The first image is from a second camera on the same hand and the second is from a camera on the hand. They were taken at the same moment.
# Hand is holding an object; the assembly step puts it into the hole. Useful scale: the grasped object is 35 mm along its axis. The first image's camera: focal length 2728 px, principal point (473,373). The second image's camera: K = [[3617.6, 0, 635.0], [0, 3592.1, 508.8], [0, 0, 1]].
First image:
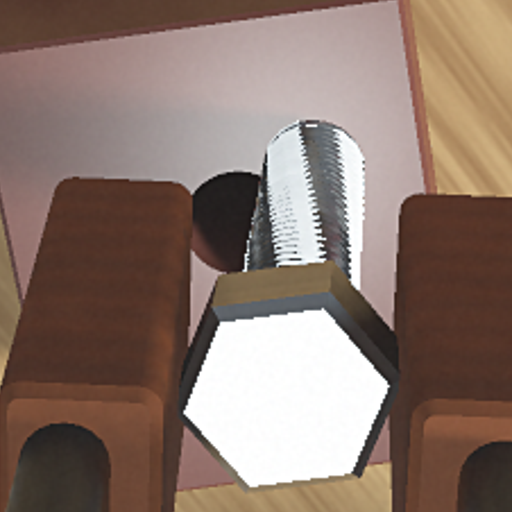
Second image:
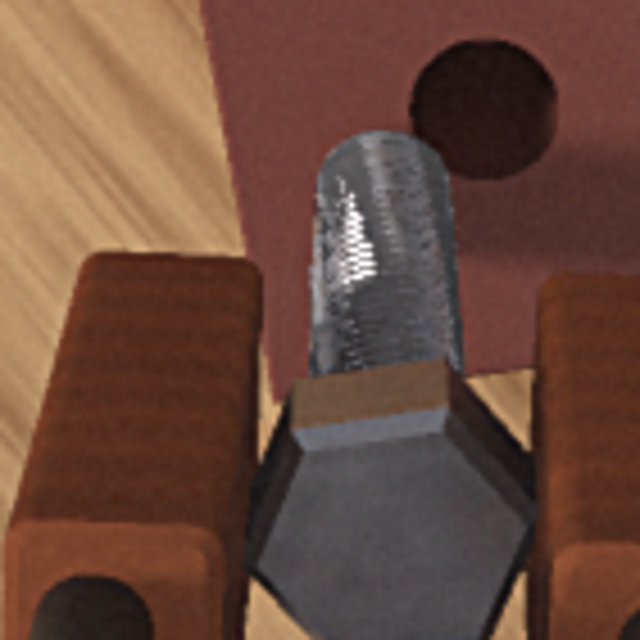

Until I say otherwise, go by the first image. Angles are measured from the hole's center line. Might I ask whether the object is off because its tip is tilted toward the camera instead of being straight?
No
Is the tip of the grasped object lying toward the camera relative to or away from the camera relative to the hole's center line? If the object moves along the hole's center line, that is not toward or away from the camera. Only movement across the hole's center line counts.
toward
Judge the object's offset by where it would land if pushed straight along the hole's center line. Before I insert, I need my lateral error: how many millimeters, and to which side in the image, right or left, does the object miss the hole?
4 mm, right
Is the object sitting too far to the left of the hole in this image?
No
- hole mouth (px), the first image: (239,223)
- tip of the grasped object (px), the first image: (314,167)
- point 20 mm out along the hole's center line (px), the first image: (226,362)
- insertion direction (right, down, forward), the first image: [-0.04, -0.40, 0.91]
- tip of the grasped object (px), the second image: (382,190)
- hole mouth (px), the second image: (484,110)
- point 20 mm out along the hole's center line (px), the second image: (488,271)
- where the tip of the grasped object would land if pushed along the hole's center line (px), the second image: (382,188)
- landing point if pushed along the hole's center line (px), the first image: (314,165)
